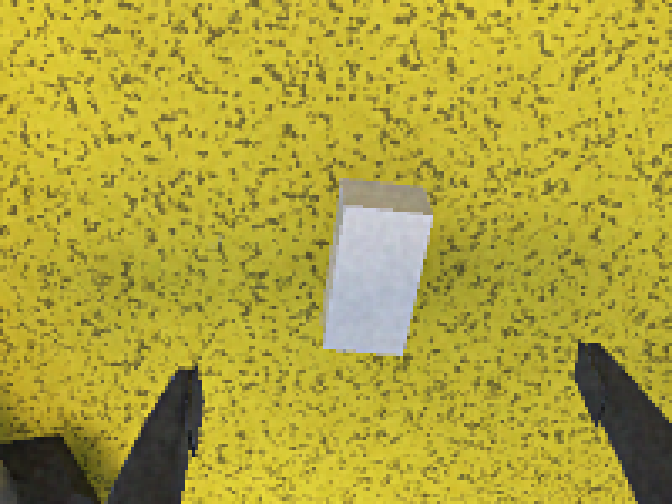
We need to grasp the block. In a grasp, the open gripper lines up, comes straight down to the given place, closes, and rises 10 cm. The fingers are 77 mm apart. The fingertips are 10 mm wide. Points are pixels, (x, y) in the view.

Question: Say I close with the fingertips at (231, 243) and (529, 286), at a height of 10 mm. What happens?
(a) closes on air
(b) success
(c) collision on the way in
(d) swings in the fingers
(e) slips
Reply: b
